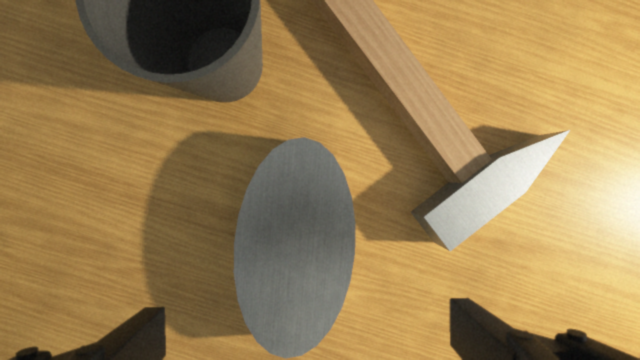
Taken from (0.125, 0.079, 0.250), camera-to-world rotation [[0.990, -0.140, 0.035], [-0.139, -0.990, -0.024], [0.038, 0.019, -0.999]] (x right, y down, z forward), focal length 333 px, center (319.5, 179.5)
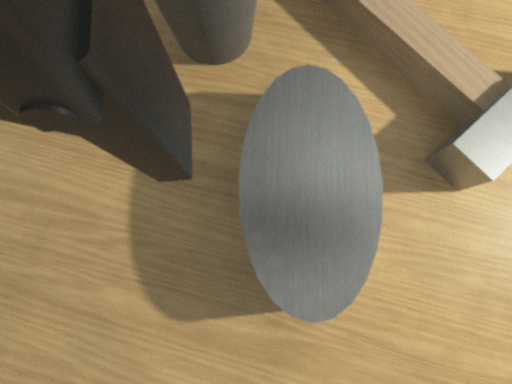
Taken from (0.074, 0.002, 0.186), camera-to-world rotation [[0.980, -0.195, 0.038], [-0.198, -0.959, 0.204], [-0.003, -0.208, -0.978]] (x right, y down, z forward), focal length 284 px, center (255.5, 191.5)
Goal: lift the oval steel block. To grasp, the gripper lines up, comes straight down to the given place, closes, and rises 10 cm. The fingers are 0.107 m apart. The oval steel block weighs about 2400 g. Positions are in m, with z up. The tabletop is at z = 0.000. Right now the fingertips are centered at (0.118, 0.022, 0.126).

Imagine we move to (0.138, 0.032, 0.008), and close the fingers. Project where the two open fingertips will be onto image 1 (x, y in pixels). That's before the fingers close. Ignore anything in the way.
(260, 236) and (406, 233)

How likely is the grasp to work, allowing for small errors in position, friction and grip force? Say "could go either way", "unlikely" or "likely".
unlikely

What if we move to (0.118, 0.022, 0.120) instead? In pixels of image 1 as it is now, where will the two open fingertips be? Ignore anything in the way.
(171, 324) and (443, 316)

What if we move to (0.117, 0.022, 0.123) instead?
(167, 328) and (445, 319)

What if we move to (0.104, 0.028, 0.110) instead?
(147, 305) and (401, 297)
